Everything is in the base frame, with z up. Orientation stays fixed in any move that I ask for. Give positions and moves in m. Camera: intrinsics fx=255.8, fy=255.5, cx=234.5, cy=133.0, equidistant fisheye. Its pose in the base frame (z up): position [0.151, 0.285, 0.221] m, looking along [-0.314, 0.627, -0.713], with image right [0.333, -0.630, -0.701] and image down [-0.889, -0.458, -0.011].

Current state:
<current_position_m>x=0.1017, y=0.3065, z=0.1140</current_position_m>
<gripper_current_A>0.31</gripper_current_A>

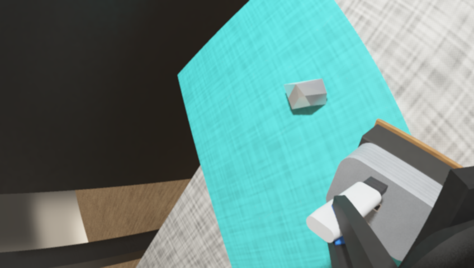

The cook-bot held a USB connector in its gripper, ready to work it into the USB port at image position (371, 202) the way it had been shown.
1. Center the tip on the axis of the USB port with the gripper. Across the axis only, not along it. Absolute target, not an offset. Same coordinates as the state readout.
x=0.0835, y=0.3056, z=0.1073
